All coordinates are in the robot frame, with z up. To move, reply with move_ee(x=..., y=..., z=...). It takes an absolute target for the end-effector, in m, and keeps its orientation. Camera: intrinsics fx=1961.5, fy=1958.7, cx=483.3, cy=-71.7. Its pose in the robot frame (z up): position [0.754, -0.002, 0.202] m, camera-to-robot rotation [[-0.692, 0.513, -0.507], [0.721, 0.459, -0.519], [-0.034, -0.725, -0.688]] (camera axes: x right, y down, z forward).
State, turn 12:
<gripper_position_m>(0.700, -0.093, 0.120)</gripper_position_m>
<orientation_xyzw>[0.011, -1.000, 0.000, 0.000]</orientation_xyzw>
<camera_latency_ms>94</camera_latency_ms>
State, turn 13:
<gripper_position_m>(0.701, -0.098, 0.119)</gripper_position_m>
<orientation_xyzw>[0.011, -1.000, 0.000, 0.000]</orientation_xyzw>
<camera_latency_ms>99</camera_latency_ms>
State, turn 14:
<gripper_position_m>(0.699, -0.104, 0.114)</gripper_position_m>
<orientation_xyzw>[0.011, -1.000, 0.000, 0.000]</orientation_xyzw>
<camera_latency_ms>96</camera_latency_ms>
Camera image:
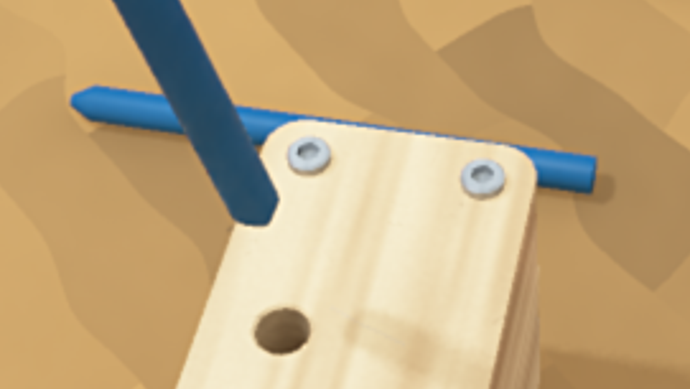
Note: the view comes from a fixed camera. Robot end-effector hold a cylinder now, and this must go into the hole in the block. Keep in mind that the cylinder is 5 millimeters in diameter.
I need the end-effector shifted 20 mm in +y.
move_ee(x=0.699, y=-0.084, z=0.114)

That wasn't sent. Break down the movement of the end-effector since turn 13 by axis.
(-0.002, -0.006, -0.005)

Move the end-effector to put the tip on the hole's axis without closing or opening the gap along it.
move_ee(x=0.700, y=-0.102, z=0.114)
